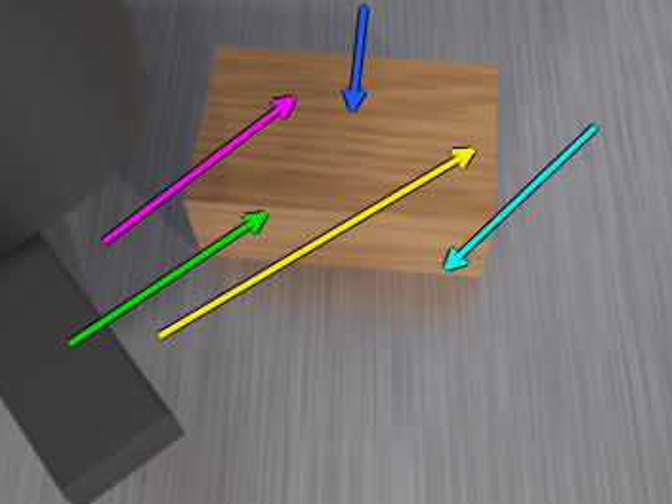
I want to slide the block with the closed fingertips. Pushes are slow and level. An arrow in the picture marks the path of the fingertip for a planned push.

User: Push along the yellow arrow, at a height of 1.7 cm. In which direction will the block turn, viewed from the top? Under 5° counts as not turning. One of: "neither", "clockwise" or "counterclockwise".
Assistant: counterclockwise
